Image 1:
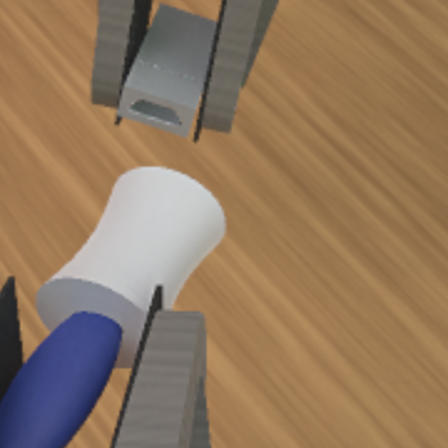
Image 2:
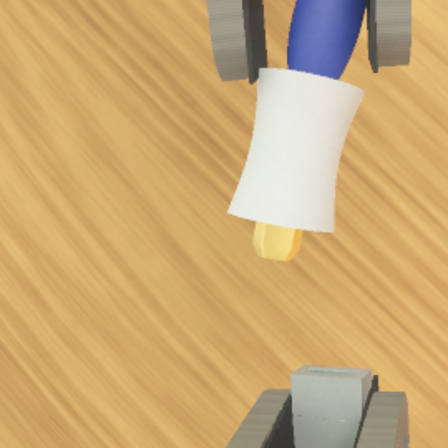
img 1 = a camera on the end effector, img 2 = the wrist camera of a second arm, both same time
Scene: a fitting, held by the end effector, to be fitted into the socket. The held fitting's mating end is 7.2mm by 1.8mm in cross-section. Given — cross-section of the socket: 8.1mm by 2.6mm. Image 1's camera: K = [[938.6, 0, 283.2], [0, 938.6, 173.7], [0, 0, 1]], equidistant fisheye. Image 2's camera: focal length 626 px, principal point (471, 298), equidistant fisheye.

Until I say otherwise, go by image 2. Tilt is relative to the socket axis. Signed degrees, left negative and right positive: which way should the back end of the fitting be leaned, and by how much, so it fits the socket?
-10.8°
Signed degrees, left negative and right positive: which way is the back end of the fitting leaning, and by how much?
+10.8°
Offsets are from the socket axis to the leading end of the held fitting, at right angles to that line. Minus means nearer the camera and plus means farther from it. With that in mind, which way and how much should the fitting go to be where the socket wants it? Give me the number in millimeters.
+1.5 mm
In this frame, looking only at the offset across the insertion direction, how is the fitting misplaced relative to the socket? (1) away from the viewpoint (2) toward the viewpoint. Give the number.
2
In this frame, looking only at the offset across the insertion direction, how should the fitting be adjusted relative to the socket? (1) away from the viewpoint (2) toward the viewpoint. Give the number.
1
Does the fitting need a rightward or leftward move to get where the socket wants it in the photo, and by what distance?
Rightward, 8.5 mm
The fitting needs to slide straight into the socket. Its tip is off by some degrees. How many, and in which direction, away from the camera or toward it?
3.5 degrees, away from the camera.
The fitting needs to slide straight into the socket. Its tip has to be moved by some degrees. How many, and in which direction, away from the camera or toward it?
3.5 degrees, toward the camera.
